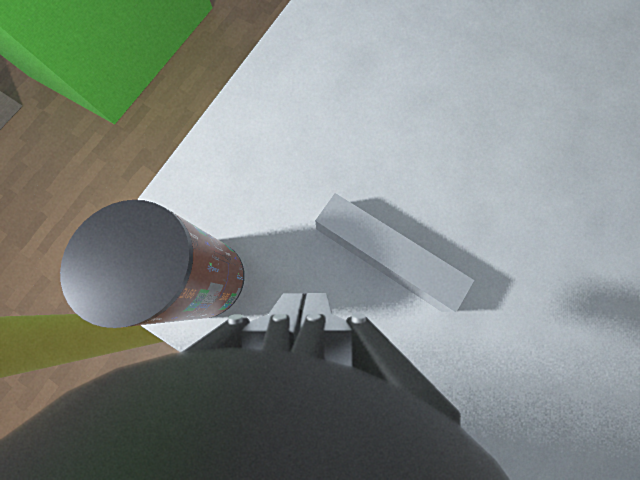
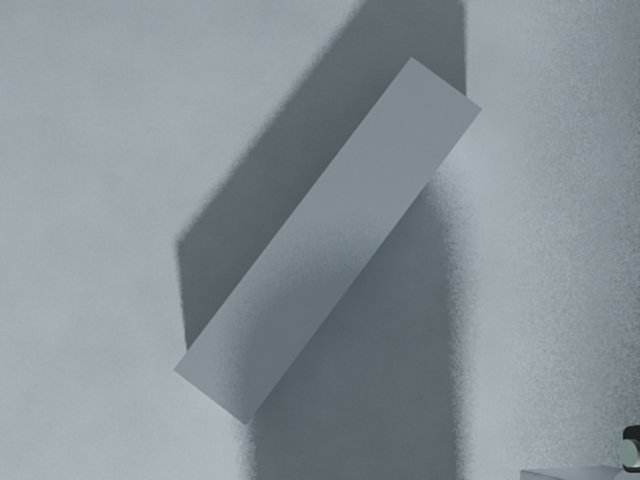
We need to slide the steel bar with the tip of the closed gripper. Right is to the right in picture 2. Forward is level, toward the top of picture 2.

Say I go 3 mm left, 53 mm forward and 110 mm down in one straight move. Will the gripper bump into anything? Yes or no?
No
